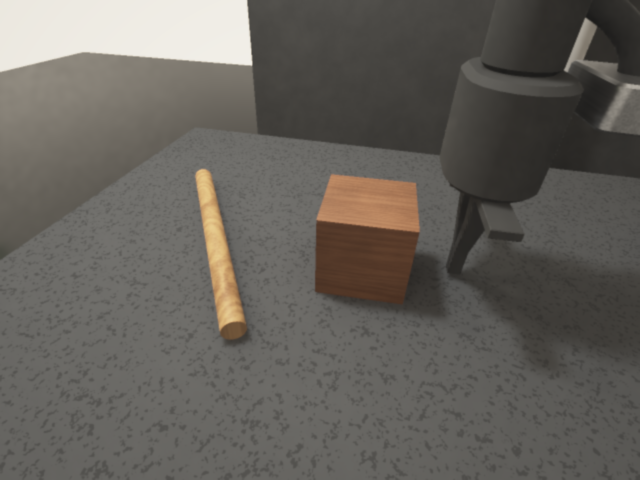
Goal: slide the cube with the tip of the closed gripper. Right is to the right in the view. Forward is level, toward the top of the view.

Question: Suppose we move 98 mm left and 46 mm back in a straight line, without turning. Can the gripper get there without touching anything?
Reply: No
